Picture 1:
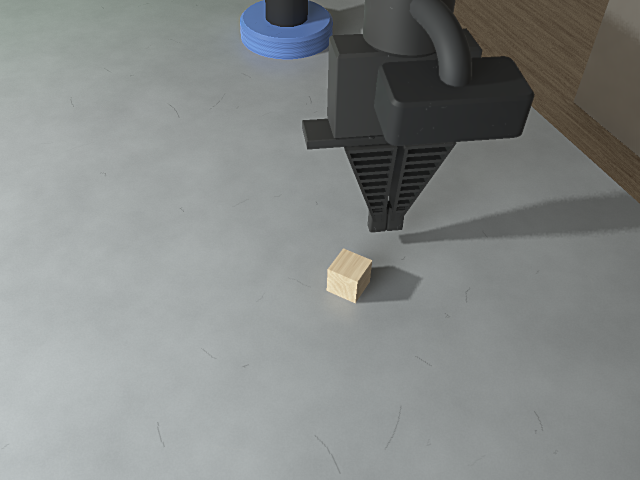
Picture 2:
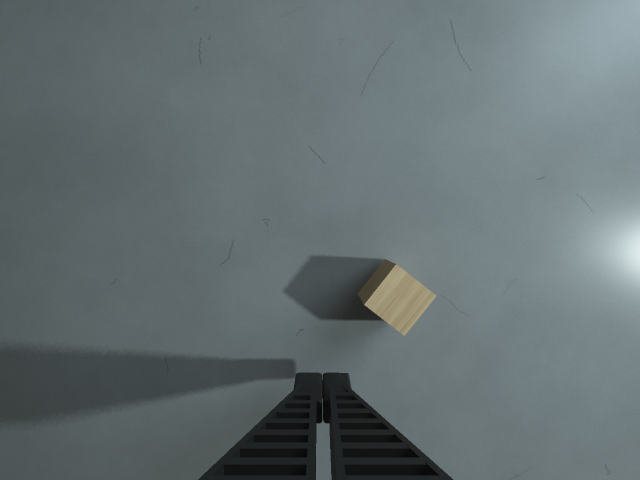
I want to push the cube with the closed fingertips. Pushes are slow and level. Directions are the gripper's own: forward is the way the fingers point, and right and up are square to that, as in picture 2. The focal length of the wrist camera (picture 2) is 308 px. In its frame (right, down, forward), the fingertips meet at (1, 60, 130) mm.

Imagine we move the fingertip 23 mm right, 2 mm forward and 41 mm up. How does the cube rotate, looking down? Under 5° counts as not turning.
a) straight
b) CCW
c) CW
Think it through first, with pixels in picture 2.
The push goes from (322, 382) to (378, 285).
In picture 2, it goes mostly up.
The center of mass is at (394, 294).
The push's line passes left of the center of mass.
Pushing up, left of the center of mass, turns it clockwise.
Answer: c

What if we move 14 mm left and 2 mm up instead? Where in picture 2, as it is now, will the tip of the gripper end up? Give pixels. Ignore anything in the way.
(289, 377)

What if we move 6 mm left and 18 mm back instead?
(305, 409)

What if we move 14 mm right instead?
(355, 382)
